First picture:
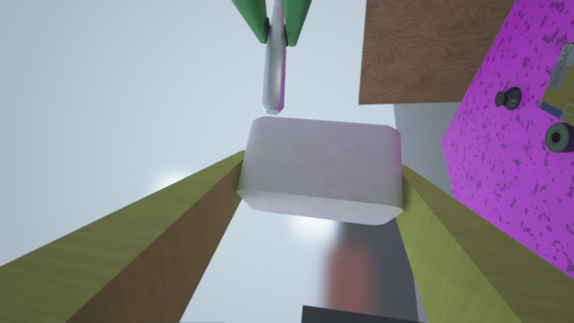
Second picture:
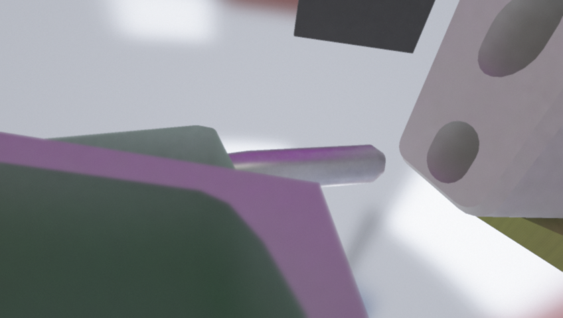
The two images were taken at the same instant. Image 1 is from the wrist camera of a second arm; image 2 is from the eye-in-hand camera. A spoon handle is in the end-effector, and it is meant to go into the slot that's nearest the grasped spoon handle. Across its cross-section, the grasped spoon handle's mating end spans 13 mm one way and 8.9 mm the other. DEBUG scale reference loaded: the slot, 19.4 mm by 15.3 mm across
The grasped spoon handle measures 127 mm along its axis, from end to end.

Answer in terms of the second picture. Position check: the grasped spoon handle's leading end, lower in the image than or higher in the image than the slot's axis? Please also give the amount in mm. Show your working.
Leading end at (380, 163), slot at (449, 152)
Gap along the axis ≈ 16.5 mm
Pushed straight in, it lands at (423, 165)
Its miss has a component of 15.3 px down in the image
Scale that way ≈ 3.08 px/mm
Offset = 15.3 / 3.08 = 5.0 mm
Answer: 5.0 mm lower

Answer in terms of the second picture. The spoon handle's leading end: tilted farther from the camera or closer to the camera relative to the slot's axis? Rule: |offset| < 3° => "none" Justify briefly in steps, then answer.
If it were straight, the spoon handle would be seen about 56° from end-on
It's seen about 56° from end-on
Its back end leans 56 - 56 = 0°
Answer: none

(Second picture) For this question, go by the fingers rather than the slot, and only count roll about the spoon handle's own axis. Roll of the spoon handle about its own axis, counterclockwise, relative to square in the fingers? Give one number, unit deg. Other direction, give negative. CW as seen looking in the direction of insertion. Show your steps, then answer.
Across its leading end, its midline runs from (378, 174) to (381, 151)
Square in the fingers, that would run from (377, 172) to (383, 153)
So it's rolled about 14° counterclockwise
Answer: 14

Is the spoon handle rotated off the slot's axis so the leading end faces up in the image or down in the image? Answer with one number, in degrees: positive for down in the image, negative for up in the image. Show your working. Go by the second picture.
Leading end at (380, 163)
30 mm back along its center line: (292, 169)
If it were straight, that would be at (292, 157)
The difference has a component of 11.4 px down in the image
At about 3.24 px/mm, that's 11.4 / 3.24 = 3.5 mm
Its back end leans asin(3.5 / 30) = 7° that way, so its leading end points up in the image
Answer: -7

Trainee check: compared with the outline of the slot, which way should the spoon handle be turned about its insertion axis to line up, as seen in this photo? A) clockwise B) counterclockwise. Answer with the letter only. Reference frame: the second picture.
A

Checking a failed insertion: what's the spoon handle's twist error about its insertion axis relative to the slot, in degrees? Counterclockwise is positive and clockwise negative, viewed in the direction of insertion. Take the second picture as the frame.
14°

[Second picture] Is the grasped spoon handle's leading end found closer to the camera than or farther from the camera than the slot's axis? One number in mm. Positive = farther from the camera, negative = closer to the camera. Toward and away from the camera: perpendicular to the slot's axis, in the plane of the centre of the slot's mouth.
9.7

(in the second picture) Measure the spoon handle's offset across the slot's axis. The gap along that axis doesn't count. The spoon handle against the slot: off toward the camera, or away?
away

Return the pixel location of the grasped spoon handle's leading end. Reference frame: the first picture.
(272, 112)

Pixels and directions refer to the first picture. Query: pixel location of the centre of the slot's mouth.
(282, 133)

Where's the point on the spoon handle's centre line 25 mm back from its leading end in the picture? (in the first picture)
(274, 75)

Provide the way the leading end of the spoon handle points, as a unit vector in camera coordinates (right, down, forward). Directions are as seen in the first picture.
[-0.03, 0.94, -0.34]

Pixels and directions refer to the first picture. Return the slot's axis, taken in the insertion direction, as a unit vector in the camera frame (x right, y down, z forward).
[-0.14, 0.91, -0.39]

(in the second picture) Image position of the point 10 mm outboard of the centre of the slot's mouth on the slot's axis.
(421, 150)

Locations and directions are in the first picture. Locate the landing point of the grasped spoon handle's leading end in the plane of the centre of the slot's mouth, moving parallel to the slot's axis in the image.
(267, 137)

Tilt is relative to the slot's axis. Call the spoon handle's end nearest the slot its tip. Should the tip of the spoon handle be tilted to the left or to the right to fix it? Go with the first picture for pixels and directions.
The tip should be tilted to the left.

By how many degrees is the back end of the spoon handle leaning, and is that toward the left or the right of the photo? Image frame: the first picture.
6°, toward the left.
